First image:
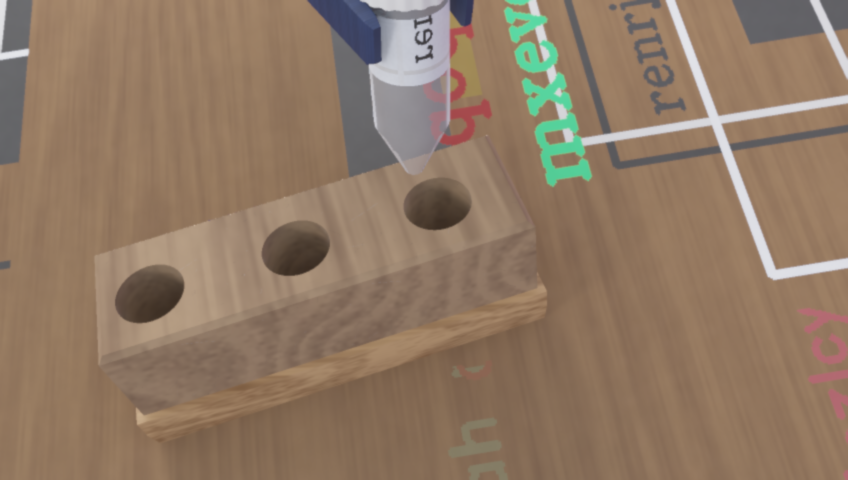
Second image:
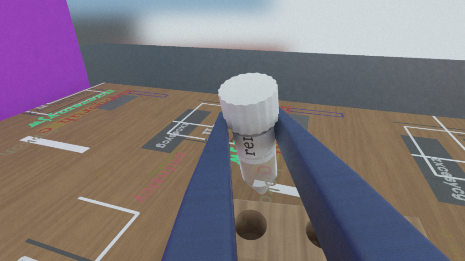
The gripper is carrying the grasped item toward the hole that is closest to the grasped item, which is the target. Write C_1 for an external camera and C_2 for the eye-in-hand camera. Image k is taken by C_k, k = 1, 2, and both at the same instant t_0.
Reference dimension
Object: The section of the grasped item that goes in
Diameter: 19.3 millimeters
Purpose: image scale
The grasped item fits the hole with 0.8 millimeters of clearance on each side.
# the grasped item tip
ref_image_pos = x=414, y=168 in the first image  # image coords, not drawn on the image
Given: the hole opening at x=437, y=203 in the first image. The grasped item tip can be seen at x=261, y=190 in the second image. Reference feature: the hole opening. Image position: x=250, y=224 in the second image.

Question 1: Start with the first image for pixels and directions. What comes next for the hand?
Tilt the grasped item's back end 6° to the left and 3° nearer to the camera, pivoting on its tip. Move the grasped item 5 mm to the right and 8 mm further from the camera. Then slide it straight in.
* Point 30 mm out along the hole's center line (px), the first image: x=424, y=132
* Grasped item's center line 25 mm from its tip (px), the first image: x=410, y=94
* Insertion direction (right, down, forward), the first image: [0.13, 0.61, 0.78]
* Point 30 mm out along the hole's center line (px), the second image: x=250, y=196
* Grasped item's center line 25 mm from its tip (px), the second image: x=257, y=162
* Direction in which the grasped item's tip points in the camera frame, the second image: [0.16, 0.74, 0.65]
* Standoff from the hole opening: 26 mm
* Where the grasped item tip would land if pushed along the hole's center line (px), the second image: x=260, y=214
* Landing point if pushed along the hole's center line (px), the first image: x=426, y=227
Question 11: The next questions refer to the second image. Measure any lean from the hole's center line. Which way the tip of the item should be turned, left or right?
It should be turned to the left.
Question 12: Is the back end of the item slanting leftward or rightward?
It slants leftward.
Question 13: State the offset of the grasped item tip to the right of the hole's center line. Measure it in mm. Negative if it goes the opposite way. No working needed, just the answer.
6
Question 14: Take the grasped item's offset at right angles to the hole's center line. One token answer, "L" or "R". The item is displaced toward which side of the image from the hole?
R
